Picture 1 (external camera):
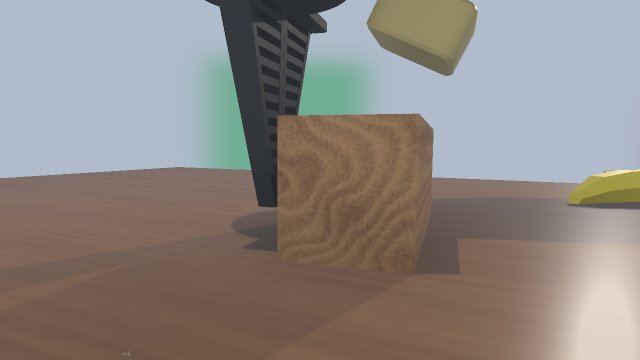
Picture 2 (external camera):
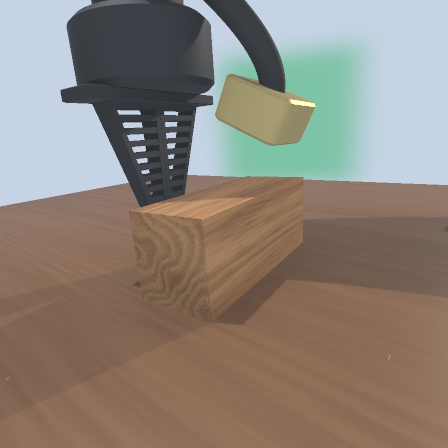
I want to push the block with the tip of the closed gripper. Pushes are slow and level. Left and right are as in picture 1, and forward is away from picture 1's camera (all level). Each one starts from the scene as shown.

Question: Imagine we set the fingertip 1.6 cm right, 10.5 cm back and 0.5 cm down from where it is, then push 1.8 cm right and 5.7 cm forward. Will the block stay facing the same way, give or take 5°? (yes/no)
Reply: yes

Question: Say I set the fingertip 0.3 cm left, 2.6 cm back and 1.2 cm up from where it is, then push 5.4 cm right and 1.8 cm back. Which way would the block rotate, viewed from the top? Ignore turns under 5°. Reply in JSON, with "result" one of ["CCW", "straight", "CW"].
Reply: {"result": "CCW"}

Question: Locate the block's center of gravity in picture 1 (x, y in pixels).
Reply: (375, 178)

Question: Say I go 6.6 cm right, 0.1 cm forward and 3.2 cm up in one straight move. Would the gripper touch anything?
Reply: Yes

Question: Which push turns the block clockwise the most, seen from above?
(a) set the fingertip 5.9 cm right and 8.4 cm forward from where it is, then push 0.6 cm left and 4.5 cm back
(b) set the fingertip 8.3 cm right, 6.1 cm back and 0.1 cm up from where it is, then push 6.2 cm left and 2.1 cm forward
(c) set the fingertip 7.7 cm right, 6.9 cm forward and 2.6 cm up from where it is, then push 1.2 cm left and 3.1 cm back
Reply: (b)

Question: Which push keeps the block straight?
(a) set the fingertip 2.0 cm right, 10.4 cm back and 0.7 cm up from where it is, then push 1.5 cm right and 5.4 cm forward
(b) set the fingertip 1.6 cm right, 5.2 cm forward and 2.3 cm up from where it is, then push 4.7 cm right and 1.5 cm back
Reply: (a)

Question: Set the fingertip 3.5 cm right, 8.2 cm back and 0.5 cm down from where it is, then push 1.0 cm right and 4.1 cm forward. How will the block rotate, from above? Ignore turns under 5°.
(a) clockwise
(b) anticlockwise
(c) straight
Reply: c

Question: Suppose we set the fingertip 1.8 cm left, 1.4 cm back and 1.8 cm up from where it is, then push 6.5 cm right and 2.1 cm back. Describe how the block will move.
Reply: It slides, and turns counterclockwise by about 30° (seen from above).

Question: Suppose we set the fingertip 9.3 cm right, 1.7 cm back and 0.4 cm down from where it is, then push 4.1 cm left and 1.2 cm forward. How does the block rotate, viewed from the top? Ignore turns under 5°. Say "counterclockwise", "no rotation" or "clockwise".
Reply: no rotation

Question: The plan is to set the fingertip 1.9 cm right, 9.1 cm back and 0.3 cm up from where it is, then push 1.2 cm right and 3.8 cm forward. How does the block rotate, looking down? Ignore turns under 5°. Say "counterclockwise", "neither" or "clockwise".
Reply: neither

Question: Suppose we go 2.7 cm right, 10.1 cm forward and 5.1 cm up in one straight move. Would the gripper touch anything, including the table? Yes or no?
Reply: No

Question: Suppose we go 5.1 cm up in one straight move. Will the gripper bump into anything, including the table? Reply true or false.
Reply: false
